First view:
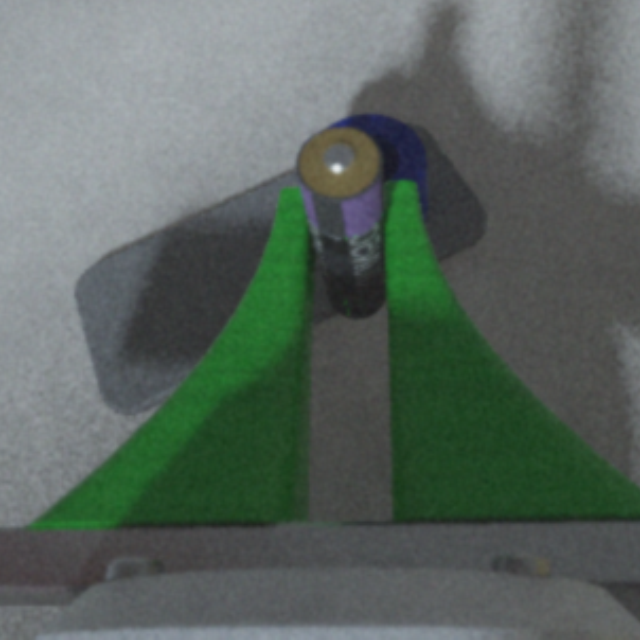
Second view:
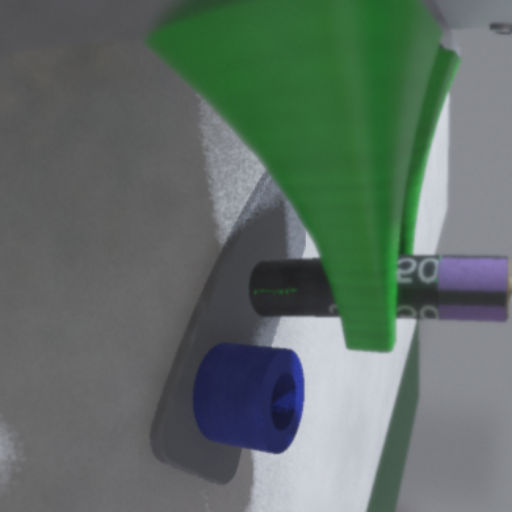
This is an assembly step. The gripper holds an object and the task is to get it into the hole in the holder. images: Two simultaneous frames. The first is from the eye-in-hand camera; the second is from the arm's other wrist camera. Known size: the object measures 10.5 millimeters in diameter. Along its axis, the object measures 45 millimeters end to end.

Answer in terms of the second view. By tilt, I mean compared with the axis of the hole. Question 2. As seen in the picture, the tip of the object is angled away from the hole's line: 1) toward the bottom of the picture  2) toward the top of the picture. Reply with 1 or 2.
1
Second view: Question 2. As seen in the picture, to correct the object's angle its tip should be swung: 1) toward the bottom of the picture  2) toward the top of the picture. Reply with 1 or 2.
2
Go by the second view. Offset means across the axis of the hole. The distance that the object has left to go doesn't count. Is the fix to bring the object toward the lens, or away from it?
Away from the lens, 15.5 mm.
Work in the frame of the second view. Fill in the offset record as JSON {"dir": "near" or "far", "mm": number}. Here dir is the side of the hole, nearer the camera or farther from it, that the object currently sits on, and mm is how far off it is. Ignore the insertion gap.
{"dir": "near", "mm": 15.5}
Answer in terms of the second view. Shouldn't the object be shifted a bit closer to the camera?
No
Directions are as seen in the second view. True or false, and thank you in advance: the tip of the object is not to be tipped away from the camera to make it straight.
True
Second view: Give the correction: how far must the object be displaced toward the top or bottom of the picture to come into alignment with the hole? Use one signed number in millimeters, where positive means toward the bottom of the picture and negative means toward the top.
+22.2 mm
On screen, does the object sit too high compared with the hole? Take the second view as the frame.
Yes
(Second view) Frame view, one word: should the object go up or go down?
down
